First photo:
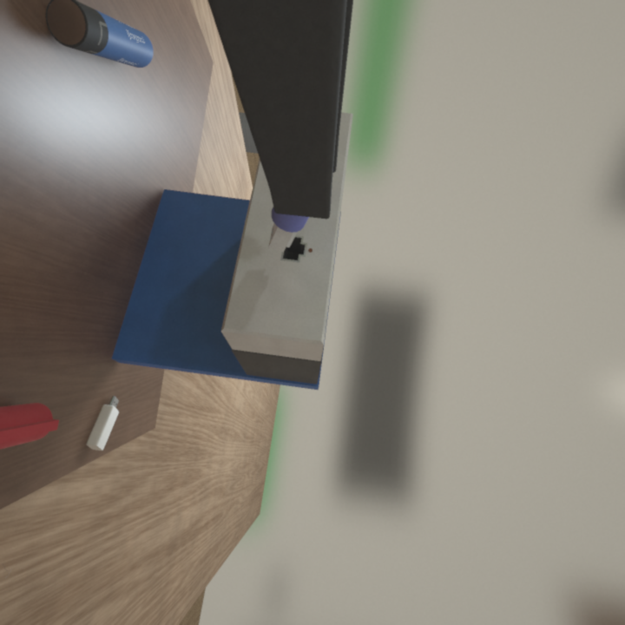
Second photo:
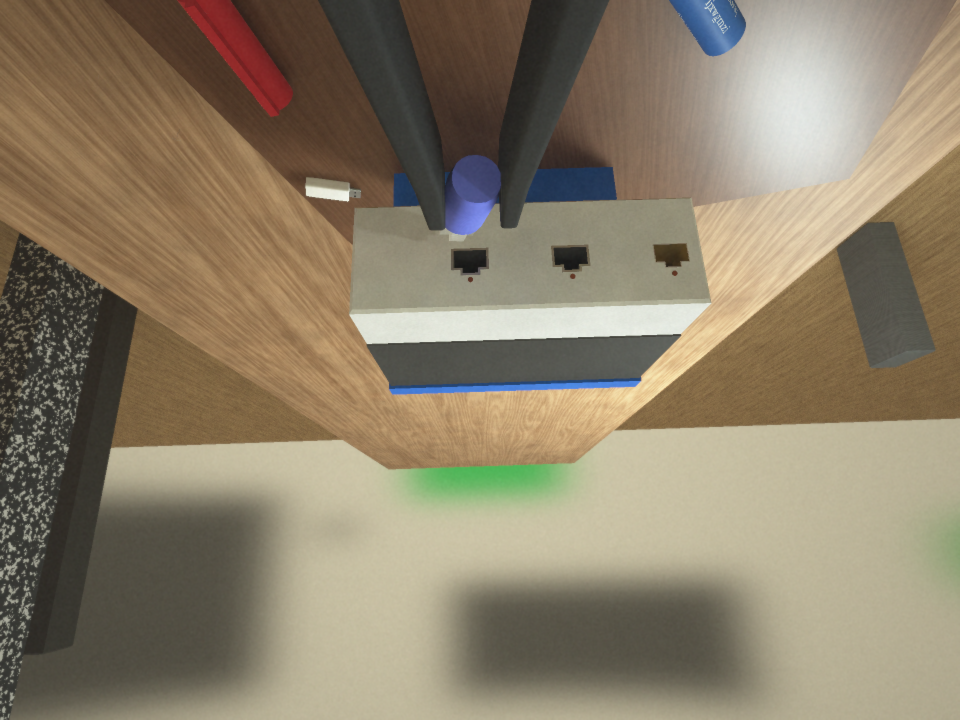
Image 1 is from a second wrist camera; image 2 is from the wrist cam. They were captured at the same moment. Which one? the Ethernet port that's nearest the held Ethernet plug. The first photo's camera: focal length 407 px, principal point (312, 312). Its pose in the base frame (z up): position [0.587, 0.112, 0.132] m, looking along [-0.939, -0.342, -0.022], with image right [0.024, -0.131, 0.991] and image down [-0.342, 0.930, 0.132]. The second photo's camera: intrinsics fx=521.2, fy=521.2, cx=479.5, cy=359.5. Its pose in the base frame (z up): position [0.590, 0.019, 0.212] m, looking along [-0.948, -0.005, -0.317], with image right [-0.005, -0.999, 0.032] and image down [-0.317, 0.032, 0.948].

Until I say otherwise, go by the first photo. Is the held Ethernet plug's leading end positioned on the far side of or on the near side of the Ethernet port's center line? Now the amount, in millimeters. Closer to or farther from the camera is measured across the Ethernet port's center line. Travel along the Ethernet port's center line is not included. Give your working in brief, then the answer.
The first photo: tip at (277, 239), Ethernet port at (292, 248)
The second photo: tip at (456, 225), Ethernet port at (469, 258)
Let g be the gap along the axis, d the offset away from the first photo's camera, and s the offset to the right in the first photo
s ≈ -6.2 mm
In the first photo it looks 3.9 mm out along the axis: 0.48 g + 0.87 d + 0.03 s = 3.9
In the second photo it looks -4.2 mm across the axis (right is positive): 0.98 d + 0.2 s = -4.2
Solving: g = 14.0 mm, d = -3.0 mm
Final answer: Near side, 3.0 mm

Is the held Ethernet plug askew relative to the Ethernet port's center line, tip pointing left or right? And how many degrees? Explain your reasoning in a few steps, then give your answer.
Tip at (277, 239)
10 mm back along its center line: (284, 225)
If it were straight, that would be at (276, 227)
The difference has a component of 8.1 px right
At about 2.45 px/mm, that's 8.1 / 2.45 = 3.3 mm
Its rear end leans asin(3.3 / 10) = 19° that way, so its tip points left
Final answer: Left, 19°

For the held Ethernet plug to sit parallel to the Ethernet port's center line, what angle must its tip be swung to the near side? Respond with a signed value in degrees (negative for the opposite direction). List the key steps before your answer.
Tip at (277, 239)
10 mm back along its center line: (284, 225)
If it were straight, that would be at (276, 227)
The difference has a component of 1.9 px to the far side
At about 2.12 px/mm, that's 1.9 / 2.12 = 0.9 mm
Its rear end leans asin(0.9 / 10) = 5° that way, so its tip points to the near side
Final answer: -5

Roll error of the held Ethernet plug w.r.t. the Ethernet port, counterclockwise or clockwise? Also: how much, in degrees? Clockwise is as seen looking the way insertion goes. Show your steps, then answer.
Across its tip, its midline runs from (267, 236) to (287, 242)
Matched to the Ethernet port, that would run from (267, 236) to (287, 242)
So it's rolled about 0°
Final answer: 0°
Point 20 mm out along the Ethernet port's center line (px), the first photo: (291, 224)
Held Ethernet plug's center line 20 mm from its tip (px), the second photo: (463, 208)
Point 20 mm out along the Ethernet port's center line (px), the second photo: (468, 228)
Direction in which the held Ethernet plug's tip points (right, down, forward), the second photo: [-0.16, 0.01, 0.99]
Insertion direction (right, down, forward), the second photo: [0.01, 0.32, 0.95]
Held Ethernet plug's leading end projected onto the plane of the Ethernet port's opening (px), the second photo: (457, 246)
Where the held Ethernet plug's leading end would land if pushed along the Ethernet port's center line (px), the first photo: (279, 254)

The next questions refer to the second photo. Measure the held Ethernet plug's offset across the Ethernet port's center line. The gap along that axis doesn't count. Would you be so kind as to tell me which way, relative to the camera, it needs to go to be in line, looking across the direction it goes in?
Toward the camera

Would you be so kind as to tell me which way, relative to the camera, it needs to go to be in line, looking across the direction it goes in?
Toward the camera

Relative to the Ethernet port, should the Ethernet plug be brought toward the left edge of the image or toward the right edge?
It should be brought toward the right edge.
